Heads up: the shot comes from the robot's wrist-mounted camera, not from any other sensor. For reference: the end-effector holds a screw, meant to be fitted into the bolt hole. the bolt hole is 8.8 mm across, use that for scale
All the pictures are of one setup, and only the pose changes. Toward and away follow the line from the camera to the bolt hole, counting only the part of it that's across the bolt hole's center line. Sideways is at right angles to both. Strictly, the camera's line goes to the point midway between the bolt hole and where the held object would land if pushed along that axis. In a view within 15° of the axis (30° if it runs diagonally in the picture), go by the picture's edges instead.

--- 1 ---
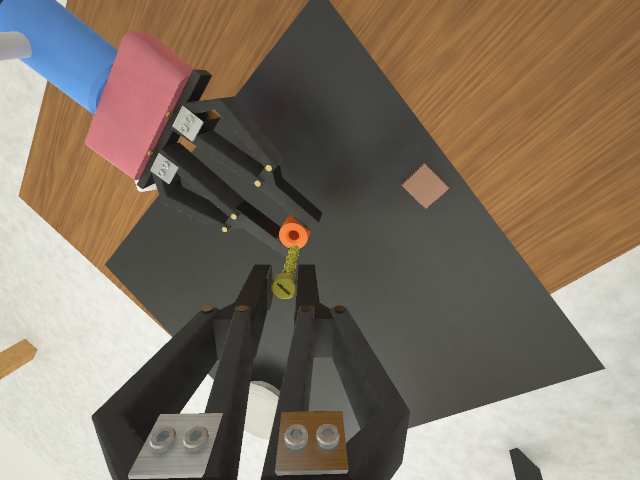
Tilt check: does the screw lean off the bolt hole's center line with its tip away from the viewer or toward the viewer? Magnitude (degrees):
Away, 6 deg
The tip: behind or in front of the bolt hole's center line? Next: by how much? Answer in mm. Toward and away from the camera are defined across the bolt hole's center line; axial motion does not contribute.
Behind, 1.7 mm
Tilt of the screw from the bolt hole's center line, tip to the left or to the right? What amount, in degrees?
Left, 4 deg
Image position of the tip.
(294, 249)
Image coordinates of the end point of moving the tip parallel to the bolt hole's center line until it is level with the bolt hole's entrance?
(298, 240)
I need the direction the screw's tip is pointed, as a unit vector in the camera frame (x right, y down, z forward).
[0.03, -0.41, 0.91]

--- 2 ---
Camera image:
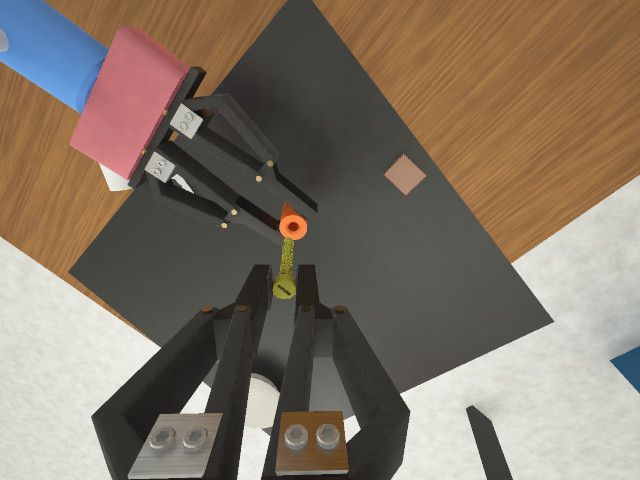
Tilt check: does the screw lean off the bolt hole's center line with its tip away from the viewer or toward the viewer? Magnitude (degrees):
Toward, 2 deg
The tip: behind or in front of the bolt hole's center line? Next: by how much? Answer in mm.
In front, 2.3 mm
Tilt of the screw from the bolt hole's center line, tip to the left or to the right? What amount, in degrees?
Left, 1 deg
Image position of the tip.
(288, 241)
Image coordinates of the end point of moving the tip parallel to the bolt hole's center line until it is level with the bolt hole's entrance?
(290, 225)
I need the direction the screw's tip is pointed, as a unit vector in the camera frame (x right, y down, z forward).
[-0.05, -0.52, 0.85]
